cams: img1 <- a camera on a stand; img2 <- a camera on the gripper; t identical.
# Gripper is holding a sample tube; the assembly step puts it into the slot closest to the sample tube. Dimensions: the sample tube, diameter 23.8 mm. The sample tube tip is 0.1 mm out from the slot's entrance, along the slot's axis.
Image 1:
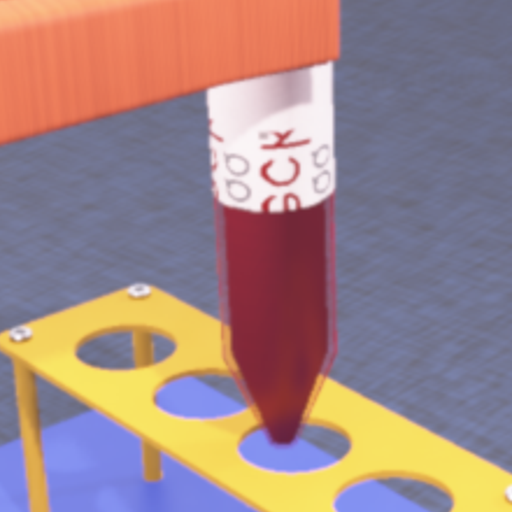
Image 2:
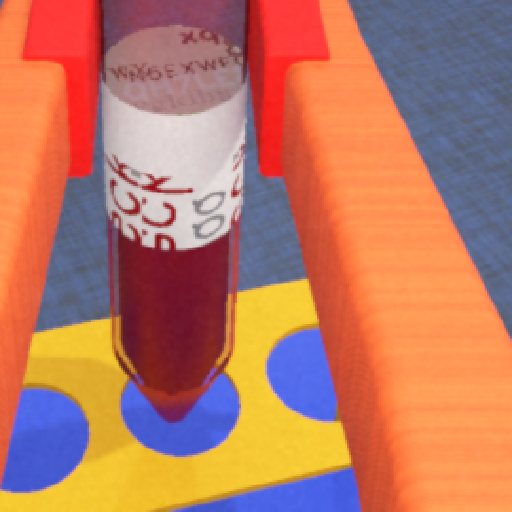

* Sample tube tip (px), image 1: [283, 442]
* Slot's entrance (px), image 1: [294, 444]
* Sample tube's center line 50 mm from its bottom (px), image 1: [274, 224]
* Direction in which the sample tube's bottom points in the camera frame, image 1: [0.05, 0.87, 0.49]
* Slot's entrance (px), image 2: [180, 402]
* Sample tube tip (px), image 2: [172, 410]
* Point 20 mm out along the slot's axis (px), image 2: [181, 336]
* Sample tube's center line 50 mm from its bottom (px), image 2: [173, 231]
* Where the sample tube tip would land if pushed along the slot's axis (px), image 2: [172, 410]
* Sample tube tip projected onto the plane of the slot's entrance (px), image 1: [283, 443]
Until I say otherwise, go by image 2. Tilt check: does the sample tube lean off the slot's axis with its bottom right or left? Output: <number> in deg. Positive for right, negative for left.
0.0
